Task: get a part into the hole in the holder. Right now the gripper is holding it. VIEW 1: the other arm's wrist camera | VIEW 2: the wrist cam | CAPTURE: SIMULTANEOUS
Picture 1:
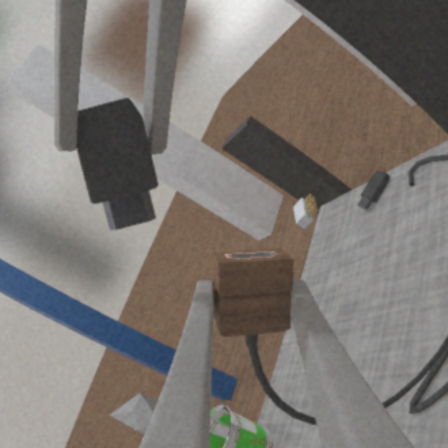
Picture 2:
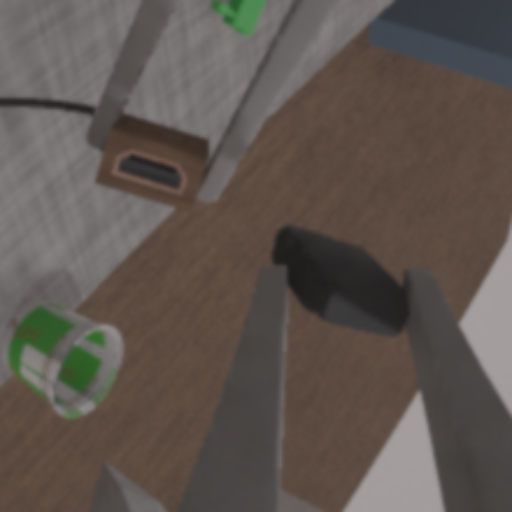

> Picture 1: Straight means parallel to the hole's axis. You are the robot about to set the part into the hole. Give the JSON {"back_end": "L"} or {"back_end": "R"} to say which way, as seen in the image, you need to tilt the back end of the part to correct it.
{"back_end": "R"}
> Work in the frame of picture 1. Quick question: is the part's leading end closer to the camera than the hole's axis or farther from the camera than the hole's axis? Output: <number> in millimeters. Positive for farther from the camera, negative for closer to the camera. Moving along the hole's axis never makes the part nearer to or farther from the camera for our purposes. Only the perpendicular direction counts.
-2
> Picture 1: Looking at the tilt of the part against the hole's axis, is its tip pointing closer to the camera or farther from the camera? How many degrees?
farther, 0.9°
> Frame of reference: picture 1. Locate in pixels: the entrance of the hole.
(252, 255)
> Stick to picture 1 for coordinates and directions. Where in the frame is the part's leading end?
(133, 224)
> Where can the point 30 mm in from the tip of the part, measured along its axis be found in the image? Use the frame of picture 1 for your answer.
(107, 124)
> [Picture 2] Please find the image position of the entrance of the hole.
(151, 170)
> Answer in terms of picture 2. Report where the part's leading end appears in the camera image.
(306, 239)
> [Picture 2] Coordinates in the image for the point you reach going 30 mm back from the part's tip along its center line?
(356, 299)
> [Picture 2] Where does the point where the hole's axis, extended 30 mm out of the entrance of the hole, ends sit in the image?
(138, 207)
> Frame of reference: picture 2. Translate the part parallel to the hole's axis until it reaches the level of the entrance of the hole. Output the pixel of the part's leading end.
(300, 224)
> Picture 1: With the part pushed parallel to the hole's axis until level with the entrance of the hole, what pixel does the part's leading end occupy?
(135, 260)
